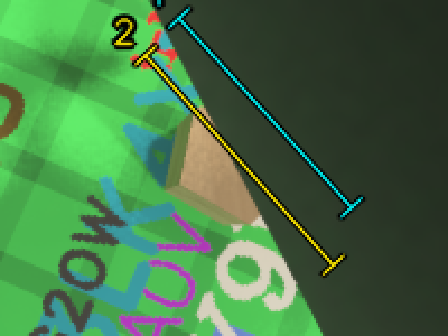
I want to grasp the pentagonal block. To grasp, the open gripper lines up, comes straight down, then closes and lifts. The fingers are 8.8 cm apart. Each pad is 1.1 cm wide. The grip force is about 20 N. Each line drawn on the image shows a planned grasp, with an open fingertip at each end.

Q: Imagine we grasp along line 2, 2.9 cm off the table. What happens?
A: It's held firmly, and lifts cleanly.
